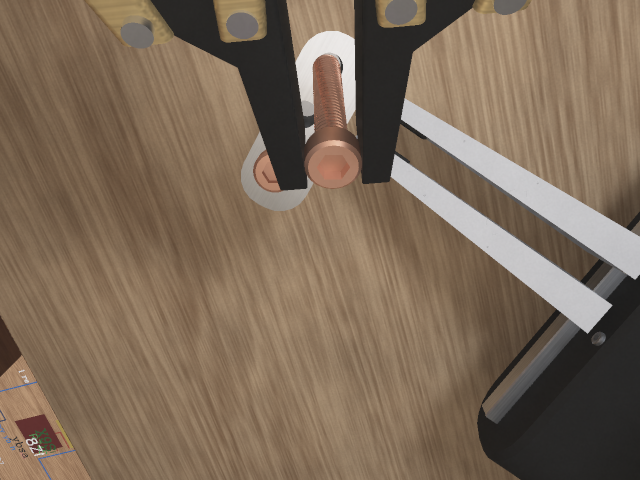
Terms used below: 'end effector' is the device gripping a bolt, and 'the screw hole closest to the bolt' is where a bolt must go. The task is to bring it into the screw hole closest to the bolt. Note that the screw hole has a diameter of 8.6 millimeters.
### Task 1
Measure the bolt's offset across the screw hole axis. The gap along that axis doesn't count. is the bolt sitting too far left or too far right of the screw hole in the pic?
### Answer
too far left
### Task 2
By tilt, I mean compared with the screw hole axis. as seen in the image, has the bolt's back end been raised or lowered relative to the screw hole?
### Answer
it's been lowered.
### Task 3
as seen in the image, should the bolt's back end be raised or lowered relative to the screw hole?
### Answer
it should be raised.
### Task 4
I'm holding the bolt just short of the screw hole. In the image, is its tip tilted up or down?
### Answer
Up
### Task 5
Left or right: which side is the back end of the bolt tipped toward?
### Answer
Right
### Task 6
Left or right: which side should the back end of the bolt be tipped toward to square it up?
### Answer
Left
